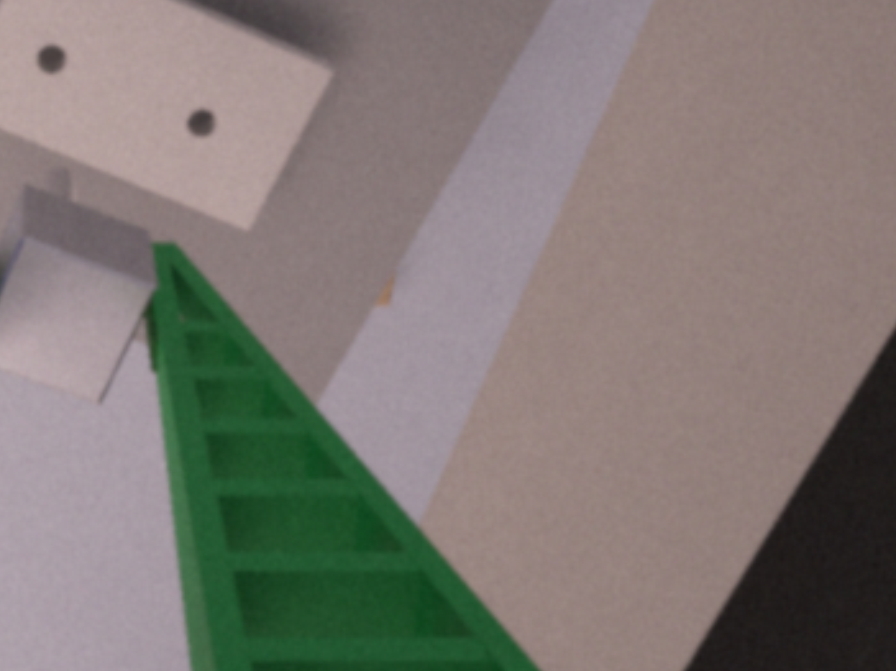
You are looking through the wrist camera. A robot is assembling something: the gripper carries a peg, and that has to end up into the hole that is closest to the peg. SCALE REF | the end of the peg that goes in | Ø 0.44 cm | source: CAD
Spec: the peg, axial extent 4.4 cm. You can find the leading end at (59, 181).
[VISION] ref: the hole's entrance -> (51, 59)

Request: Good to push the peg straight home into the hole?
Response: Yes. It's lined up and straight, so push it straight in.
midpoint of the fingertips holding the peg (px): (60, 256)
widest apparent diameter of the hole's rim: 30 px
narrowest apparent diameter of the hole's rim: 29 px
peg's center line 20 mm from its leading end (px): (60, 239)
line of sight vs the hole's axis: 16 degrees
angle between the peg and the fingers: 0 degrees
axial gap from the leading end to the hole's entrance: 58 mm
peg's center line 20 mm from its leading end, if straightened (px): (63, 237)
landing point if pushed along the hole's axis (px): (51, 61)
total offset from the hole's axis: 0 mm
